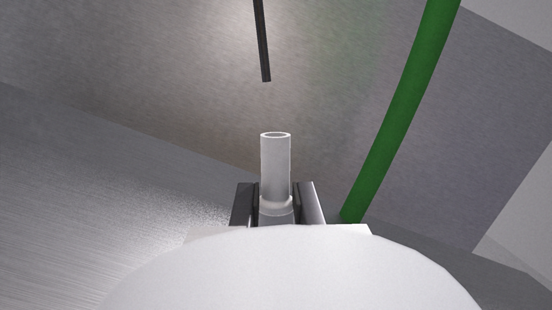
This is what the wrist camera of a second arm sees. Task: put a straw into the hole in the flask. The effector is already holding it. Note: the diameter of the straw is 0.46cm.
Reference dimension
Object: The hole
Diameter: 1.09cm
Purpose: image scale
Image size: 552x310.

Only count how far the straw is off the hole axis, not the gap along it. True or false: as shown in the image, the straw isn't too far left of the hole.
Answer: False
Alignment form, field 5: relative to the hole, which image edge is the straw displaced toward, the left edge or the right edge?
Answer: Left edge
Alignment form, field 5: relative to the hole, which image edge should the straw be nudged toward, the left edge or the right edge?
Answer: Right edge
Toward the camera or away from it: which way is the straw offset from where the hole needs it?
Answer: Away
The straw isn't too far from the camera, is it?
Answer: Yes, it is.
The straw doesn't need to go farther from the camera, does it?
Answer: No, it doesn't.
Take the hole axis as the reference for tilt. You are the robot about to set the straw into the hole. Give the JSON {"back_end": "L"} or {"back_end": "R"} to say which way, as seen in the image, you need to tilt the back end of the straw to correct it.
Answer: {"back_end": "R"}
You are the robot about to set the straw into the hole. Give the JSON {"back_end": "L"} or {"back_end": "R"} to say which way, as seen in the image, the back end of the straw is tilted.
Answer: {"back_end": "L"}
